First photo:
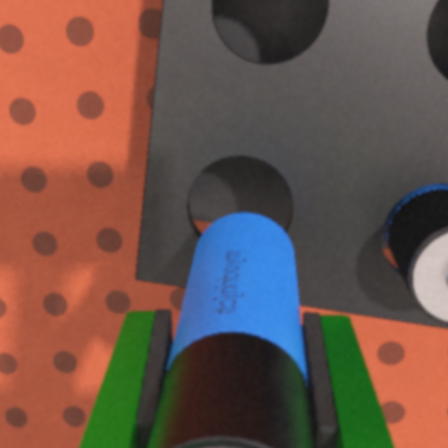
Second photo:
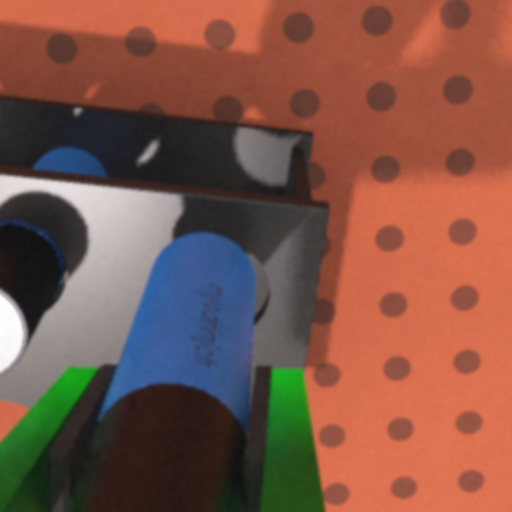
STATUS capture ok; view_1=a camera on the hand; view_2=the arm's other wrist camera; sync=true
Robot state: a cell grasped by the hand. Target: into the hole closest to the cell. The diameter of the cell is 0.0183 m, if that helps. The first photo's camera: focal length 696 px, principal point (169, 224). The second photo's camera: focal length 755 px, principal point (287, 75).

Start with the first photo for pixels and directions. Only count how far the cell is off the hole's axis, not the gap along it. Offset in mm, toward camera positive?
-7 mm

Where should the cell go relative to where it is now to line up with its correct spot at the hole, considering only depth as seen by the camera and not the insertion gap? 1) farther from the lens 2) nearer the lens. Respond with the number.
2

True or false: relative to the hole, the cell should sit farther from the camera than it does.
False

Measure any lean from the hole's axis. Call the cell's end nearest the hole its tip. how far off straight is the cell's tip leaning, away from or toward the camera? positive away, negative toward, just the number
-2.0°

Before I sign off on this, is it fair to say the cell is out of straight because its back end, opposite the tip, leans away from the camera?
Yes

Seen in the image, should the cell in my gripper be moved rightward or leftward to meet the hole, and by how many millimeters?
Leftward, 2 mm
